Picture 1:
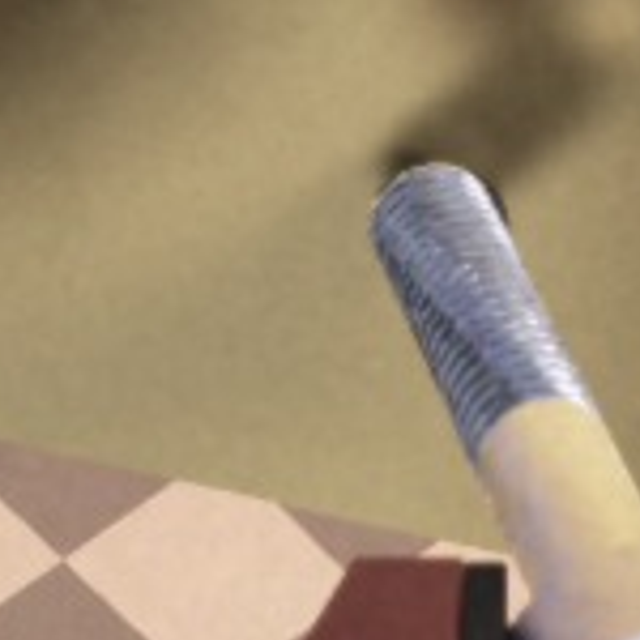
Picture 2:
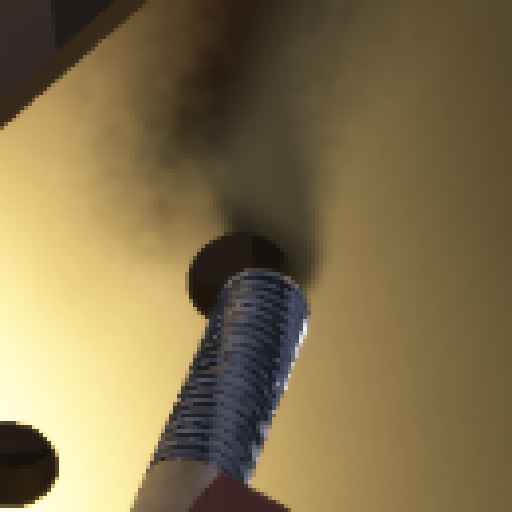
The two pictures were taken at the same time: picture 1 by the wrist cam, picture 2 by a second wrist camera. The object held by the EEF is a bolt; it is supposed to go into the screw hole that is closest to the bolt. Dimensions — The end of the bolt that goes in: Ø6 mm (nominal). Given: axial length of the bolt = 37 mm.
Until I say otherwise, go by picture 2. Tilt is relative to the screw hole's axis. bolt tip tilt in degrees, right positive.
17
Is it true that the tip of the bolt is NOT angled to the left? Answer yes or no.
yes
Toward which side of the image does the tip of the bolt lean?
Right
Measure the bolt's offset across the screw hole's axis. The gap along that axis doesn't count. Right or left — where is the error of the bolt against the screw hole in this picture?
Right
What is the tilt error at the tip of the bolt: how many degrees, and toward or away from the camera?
10° toward the camera
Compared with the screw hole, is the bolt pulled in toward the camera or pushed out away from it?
Pushed out
